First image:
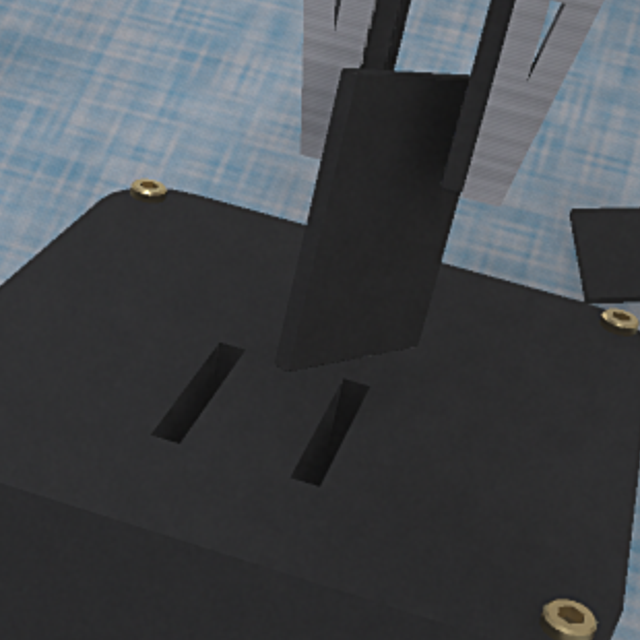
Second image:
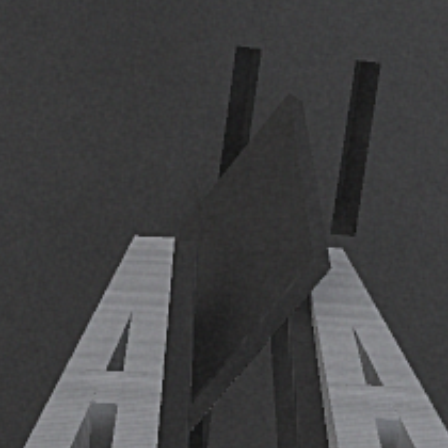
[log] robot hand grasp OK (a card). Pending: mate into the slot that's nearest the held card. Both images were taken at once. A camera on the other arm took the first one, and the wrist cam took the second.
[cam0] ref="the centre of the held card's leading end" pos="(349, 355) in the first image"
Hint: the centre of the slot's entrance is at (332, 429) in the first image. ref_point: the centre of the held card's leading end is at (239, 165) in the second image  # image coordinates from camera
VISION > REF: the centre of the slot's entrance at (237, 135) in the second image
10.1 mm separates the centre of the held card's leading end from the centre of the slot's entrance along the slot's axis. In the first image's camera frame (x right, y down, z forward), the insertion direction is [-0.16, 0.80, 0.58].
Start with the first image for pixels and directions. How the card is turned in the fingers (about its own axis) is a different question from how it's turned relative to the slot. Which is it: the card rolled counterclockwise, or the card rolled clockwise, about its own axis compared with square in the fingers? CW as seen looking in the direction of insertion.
Clockwise
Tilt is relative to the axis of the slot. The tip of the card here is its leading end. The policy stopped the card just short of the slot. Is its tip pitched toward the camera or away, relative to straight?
Its tip is pitched toward the camera.
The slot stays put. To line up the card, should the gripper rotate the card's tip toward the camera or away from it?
Rotate the tip 9° away from the camera.
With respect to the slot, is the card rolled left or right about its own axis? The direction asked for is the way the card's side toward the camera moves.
Left
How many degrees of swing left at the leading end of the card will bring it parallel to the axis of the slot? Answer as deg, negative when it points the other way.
-1
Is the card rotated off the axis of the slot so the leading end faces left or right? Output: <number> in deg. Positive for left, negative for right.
+1
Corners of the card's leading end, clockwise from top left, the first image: (273, 365), (404, 341), (417, 347), (287, 372)
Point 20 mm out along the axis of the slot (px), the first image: (367, 278)
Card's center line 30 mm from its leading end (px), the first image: (416, 93)
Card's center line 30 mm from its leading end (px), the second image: (245, 338)
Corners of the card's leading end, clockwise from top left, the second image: (289, 91), (302, 100), (192, 235), (179, 227)
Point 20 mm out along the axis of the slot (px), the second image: (243, 200)
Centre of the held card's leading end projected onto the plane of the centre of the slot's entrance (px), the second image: (236, 135)
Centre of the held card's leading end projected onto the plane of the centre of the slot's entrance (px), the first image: (332, 429)
